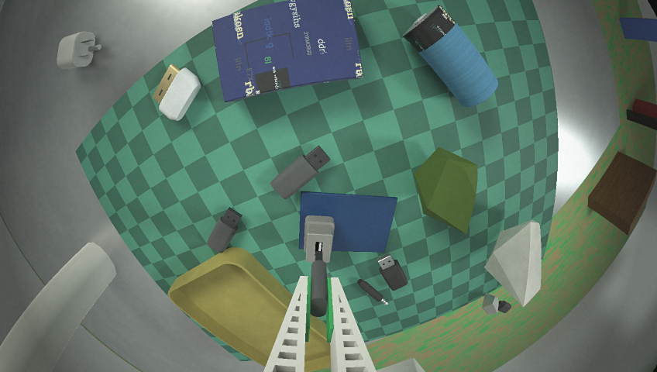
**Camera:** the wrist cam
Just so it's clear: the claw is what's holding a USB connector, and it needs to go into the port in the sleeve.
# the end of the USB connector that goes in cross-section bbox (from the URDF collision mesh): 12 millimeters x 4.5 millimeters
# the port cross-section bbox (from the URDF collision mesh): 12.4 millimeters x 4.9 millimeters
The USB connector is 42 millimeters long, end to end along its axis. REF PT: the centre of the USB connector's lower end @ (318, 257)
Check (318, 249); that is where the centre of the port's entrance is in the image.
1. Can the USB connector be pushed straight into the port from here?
Yes. It's lined up and straight, so guide it straight in.
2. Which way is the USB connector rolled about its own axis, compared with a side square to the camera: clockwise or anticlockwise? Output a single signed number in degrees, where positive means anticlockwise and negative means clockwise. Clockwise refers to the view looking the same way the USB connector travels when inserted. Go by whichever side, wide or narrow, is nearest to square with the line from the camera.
-4
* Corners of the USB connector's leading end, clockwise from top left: (315, 250), (322, 251), (321, 264), (314, 264)
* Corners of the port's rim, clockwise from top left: (315, 241), (322, 242), (321, 256), (314, 255)
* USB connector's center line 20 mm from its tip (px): (318, 279)
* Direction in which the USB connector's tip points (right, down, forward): [-0.01, -0.39, 0.92]
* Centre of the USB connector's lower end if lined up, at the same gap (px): (318, 258)
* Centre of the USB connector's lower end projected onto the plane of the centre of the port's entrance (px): (318, 249)
